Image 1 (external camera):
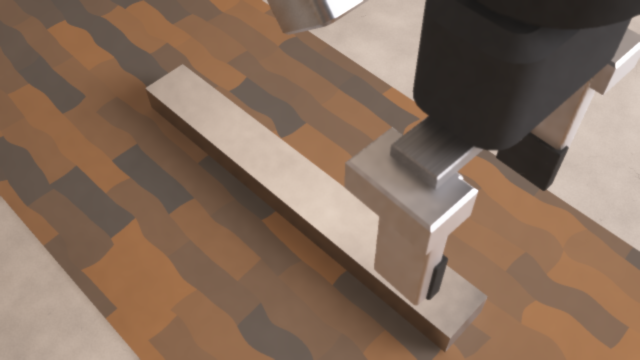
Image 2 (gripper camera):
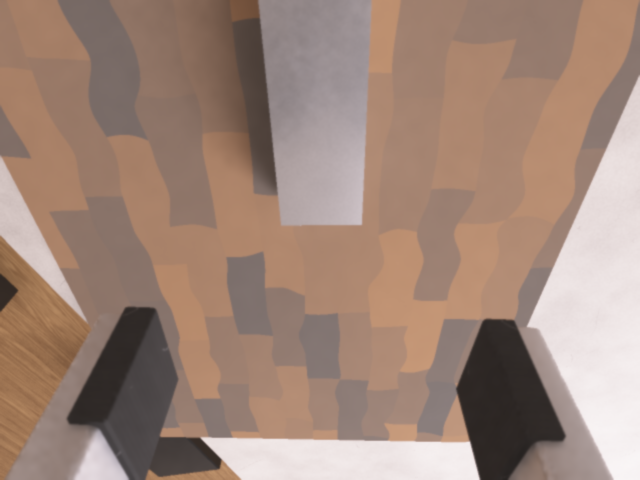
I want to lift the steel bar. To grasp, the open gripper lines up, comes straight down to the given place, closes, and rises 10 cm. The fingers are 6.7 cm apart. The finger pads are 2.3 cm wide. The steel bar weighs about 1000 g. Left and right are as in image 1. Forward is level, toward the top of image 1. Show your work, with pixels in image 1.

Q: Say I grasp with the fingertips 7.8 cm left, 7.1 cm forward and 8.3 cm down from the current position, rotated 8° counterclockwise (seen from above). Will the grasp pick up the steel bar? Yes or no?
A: Open fingertips: (255, 234) and (330, 161)
Their height above the table: 0.5 cm
Way in: clear.
The fingers overlap it by 1.3 cm from their tips.
Width at the pads: 3.2 cm
Once gripped, the pads press on it about 5° from head-on.
Weight: about 1000 g
Center of mass: (296, 188), 0.1 cm horizontally from the middle of where it's gripped
The pads can hold that.
Answer: Yes
